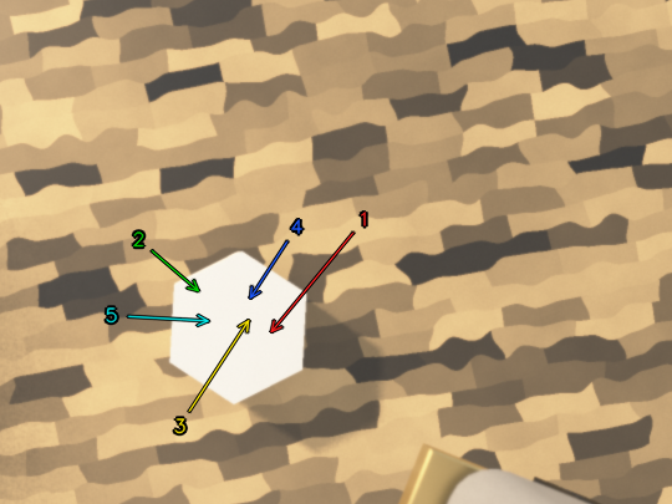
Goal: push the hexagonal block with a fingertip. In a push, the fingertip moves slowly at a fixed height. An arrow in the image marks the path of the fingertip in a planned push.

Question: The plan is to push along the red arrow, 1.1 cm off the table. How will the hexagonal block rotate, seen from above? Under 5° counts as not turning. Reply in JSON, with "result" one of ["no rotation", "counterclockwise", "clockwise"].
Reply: {"result": "clockwise"}
